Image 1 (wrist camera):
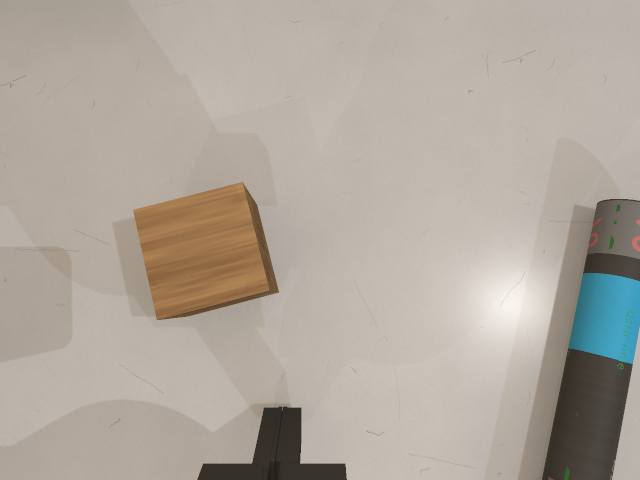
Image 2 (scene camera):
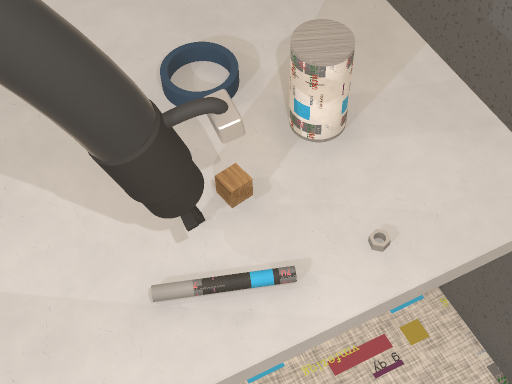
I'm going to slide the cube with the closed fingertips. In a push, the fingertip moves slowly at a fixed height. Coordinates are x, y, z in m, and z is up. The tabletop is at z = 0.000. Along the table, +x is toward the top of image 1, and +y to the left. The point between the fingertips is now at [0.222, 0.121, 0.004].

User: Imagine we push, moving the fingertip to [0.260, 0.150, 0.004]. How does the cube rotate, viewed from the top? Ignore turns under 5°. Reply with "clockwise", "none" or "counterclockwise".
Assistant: clockwise

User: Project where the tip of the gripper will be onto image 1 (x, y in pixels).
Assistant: [187, 288]

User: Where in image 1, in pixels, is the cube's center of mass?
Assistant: [213, 255]

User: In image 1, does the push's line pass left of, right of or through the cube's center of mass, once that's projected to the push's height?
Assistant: Left of it
